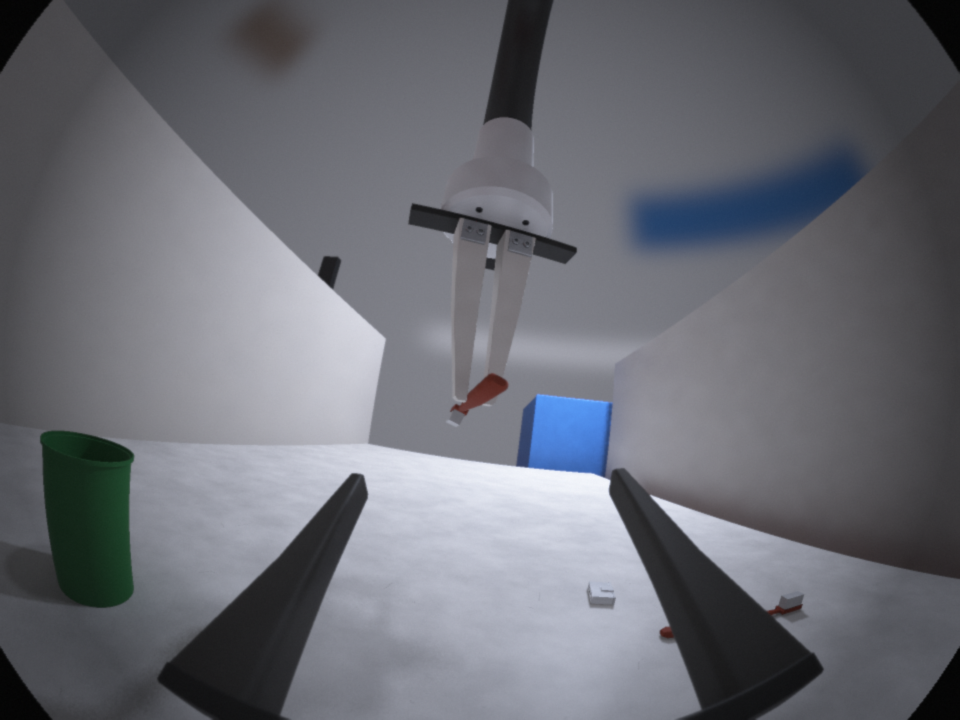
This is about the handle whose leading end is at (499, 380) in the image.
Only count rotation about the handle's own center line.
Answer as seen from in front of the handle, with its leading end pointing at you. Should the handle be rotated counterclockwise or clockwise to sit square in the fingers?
counterclockwise
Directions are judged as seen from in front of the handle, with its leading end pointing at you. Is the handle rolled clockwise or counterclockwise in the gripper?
clockwise
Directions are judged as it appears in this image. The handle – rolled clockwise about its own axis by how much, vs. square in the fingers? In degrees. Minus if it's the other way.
19
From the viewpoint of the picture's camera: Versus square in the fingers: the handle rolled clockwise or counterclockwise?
clockwise
